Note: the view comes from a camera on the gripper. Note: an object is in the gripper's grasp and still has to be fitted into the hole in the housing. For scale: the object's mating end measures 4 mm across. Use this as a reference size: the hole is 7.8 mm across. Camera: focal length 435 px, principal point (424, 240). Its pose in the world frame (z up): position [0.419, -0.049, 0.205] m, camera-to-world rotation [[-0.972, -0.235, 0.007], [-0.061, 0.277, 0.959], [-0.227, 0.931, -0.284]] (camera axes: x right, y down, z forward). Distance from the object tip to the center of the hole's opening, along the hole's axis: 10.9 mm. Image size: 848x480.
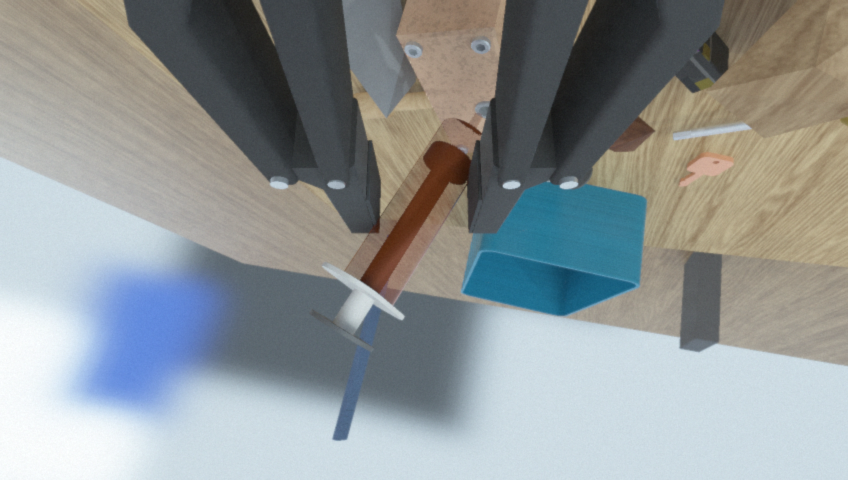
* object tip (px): (479, 115)
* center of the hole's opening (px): (487, 111)
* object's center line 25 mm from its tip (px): (447, 164)
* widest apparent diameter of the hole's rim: 18 px
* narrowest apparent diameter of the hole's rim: 11 px
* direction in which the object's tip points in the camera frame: [0.51, -0.82, 0.24]
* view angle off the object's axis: 59°
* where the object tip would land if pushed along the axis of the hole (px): (484, 92)
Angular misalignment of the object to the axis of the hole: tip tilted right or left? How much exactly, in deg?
right, 18°
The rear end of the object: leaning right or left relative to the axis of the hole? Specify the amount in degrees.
left, 18°
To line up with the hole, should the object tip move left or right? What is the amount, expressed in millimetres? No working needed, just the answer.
right, 3 mm
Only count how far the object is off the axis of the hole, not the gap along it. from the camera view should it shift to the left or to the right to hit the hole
to the right
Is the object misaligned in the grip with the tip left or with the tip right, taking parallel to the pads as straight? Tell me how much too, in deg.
right, 31°
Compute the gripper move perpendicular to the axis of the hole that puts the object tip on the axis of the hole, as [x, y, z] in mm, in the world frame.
[-4.1, 12.4, 0.0]
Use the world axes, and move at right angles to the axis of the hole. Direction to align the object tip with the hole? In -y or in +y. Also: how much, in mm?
+y, 12 mm
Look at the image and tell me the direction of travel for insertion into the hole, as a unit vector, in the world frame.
[0.00, 0.00, -1.00]
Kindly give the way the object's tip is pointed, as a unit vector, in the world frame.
[-0.30, -0.03, -0.95]
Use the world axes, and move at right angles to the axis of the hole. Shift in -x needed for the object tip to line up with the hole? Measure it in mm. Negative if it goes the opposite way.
4
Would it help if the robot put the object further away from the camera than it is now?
Yes
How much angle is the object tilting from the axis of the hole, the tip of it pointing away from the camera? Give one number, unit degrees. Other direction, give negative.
-1
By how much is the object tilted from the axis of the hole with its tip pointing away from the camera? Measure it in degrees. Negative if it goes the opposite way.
-1
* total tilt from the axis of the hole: 18°
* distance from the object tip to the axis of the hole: 13 mm
